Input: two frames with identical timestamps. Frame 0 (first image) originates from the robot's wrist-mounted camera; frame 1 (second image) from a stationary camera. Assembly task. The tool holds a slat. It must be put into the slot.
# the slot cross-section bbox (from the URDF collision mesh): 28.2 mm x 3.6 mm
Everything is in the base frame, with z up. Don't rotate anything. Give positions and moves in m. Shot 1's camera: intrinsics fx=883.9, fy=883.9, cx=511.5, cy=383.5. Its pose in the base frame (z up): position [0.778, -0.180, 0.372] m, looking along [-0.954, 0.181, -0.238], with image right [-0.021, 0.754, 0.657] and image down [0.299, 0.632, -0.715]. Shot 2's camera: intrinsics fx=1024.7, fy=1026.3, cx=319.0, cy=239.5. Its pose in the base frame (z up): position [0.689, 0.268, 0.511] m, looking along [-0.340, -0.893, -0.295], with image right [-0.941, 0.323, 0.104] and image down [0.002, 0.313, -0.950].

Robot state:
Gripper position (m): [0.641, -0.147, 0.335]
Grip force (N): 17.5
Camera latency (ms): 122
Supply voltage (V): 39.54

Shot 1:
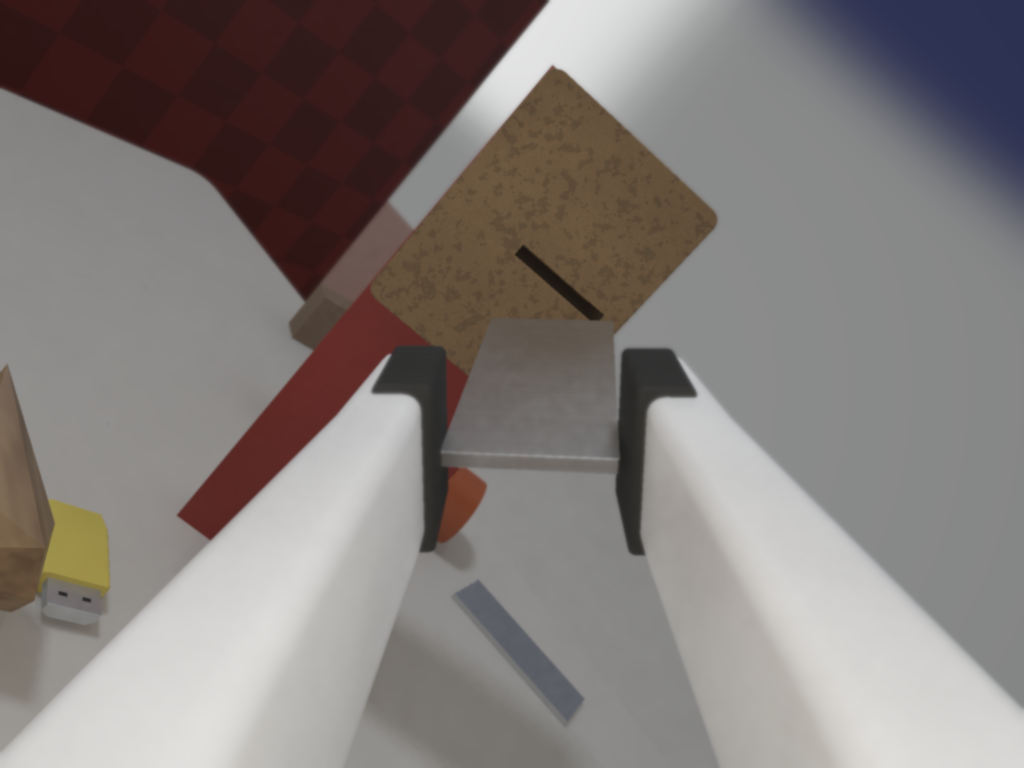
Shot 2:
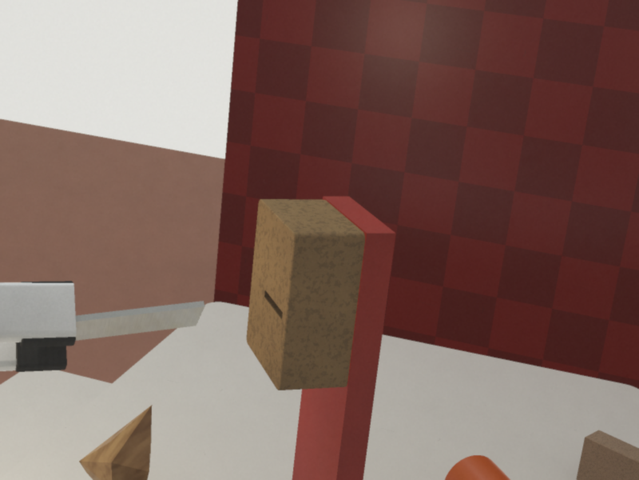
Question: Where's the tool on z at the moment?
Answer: 0.335 m
